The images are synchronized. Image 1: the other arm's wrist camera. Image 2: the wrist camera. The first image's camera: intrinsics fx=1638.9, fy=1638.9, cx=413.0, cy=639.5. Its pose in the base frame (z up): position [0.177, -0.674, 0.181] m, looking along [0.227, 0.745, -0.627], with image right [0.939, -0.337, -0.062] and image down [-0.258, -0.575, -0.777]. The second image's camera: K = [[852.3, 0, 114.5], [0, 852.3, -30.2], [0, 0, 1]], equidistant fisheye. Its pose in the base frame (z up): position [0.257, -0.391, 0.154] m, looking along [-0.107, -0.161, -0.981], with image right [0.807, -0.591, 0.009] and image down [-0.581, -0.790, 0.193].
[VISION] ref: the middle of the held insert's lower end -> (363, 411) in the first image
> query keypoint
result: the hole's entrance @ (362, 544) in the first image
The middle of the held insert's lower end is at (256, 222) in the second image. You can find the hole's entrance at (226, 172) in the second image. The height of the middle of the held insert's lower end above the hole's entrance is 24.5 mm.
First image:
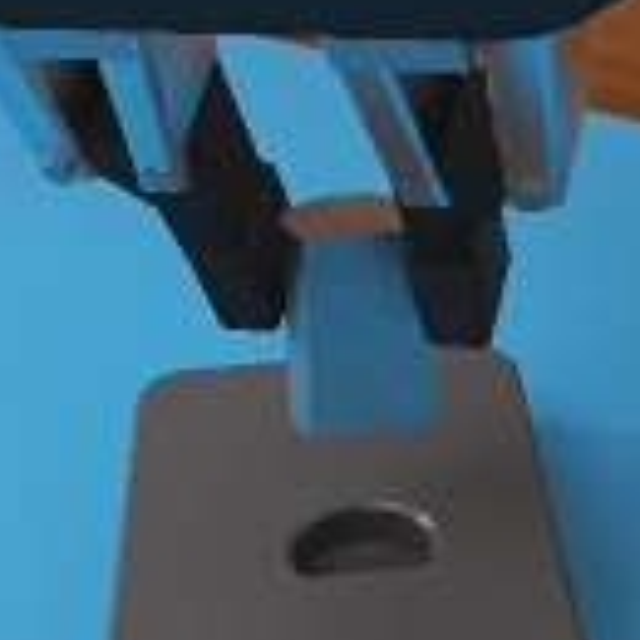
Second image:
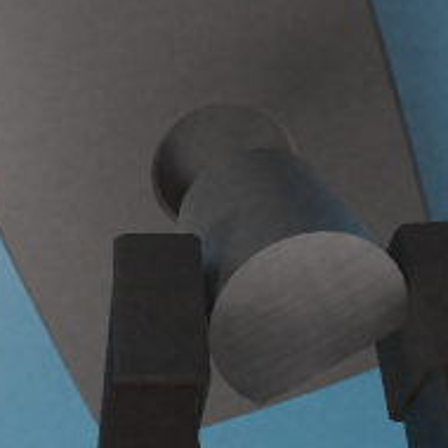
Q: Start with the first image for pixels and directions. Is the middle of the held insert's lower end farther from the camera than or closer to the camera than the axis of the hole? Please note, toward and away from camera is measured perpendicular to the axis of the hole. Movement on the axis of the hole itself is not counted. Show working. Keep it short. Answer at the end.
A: The first image: leading end at (363, 411), hole at (362, 544)
The second image: leading end at (256, 222), hole at (226, 172)
Let g be the gap along the axis, d the offset away from the first image's camera, and s the offset to the right in the first image
s ≈ 2.2 mm
In the first image it looks 21.4 mm out along the axis: 0.82 g + 0.58 d = 21.4
In the second image it looks 8.5 mm out along the axis: 0.44 g - 0.9 d - 0.04 s = 8.5
Solving: g = 24.4 mm, d = 2.4 mm
Answer: farther
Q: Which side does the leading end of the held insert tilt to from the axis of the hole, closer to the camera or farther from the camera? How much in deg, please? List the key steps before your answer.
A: If it were straight, the held insert would be seen about 59° from end-on
It's seen about 64° from end-on
Its back end leans 64 - 59 = 5° farther from the camera, so its leading end points closer to the camera
Answer: closer, 5°
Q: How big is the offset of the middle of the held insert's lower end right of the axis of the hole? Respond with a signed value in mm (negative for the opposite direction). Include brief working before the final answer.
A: Leading end at (363, 411), hole at (362, 544)
Gap along the axis ≈ 24.5 mm
Pushed straight in, it lands at (374, 534)
Its miss has a component of 13.0 px right
Scale that way ≈ 5.86 px/mm
Offset = 13.0 / 5.86 = 2.2 mm
Answer: 2.2
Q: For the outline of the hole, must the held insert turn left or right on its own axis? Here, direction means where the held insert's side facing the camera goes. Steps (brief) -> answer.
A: Across its leading end, its midline runs from (291, 418) to (433, 404)
Matched to the hole, that would run from (290, 413) to (435, 408)
So it's rolled about 9° right
Answer: left
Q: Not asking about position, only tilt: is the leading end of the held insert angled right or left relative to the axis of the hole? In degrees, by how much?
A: left, 4°
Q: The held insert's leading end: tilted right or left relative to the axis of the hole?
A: left
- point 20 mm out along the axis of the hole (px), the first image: (352, 444)
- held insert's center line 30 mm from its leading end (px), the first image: (359, 231)
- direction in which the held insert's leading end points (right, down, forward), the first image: [0.00, 0.83, 0.55]
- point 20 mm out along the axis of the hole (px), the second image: (243, 226)
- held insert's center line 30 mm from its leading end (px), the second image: (306, 317)
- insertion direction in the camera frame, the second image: [-0.01, -0.19, 0.98]
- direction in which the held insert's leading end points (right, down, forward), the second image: [-0.04, -0.09, 1.00]
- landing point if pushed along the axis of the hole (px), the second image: (233, 156)
